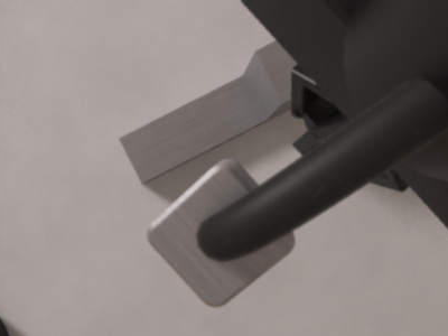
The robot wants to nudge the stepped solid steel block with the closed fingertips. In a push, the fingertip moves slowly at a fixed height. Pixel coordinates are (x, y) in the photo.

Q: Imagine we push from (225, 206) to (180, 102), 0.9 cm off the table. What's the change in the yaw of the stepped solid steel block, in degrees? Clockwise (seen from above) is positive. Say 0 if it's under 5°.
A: 38
